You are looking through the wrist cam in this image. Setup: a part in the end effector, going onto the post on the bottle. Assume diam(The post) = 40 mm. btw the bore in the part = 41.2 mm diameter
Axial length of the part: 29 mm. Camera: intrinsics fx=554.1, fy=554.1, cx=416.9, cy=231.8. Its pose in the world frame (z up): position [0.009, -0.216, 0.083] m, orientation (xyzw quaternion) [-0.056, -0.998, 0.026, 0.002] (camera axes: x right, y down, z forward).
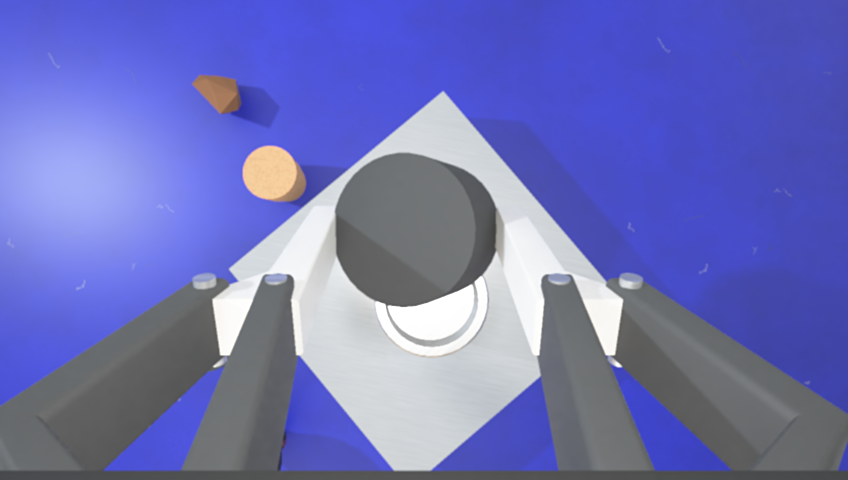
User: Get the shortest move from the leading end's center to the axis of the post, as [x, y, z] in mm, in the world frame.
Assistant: [3.5, 23.7, 0.0]
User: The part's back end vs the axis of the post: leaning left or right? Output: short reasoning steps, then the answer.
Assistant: Leading end at (434, 229)
20 mm back along its center line: (412, 230)
If it were straight, that would be at (436, 225)
The difference has a component of 24.7 px left
At about 3.35 px/mm, that's 24.7 / 3.35 = 7.4 mm
Its back end leans asin(7.4 / 20) = 22° that way, so its leading end points right
Final answer: left
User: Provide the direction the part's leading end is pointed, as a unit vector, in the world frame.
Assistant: [-0.37, -0.02, -0.93]
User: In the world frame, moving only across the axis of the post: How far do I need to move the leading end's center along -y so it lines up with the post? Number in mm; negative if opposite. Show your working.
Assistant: Move right ≈ -0.9 mm, along [-0.99, 0.11, 0.00]
Move down in the image ≈ 23.9 mm, along [0.11, 0.99, 0.00]
y: -0.9 × 0.11 + 23.9 × 0.99 = 23.6 mm
Final answer: -23.6
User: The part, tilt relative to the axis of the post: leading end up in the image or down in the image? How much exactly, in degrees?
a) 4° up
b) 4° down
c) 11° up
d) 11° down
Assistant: a
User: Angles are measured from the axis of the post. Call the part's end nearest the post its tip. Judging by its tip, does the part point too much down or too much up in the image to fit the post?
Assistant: up
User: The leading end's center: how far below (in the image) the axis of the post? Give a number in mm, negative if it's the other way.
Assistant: -23.9
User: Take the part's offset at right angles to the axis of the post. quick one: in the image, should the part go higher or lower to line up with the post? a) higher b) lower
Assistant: b
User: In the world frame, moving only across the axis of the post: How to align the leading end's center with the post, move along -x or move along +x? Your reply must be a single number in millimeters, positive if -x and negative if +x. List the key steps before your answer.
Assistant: Move right ≈ -0.9 mm, along [-0.99, 0.11, 0.00]
Move down in the image ≈ 23.9 mm, along [0.11, 0.99, 0.00]
x: -0.9 × -0.99 + 23.9 × 0.11 = 3.5 mm
Final answer: -3.5
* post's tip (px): (431, 299)
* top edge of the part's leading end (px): (433, 163)
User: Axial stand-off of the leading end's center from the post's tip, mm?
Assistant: Unclear when looking along the axis: about 0 to 16 mm. A look from the side would settle it.
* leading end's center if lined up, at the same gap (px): (432, 301)
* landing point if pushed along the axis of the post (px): (434, 230)
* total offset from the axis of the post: 23.9 mm
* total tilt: 22°
